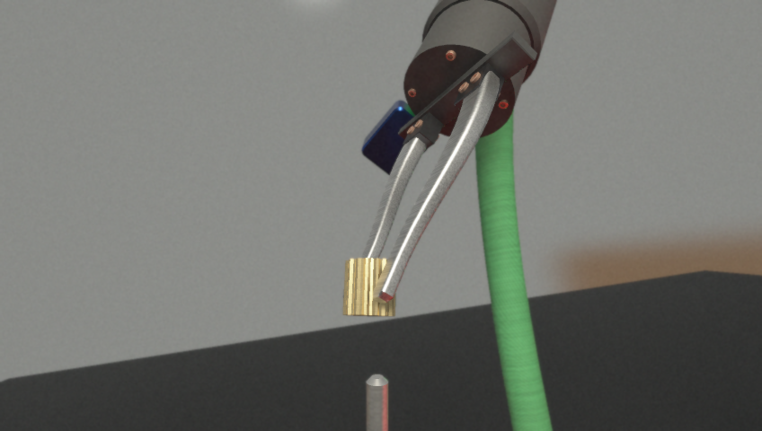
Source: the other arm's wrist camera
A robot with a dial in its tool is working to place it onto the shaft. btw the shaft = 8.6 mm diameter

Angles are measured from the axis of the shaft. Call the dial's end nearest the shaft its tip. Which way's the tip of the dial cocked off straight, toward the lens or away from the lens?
Toward
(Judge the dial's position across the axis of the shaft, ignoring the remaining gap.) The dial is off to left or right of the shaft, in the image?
Left
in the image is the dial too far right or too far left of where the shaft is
too far left
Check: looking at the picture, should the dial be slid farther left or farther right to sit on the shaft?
Farther right
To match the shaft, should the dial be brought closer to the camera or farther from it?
Farther
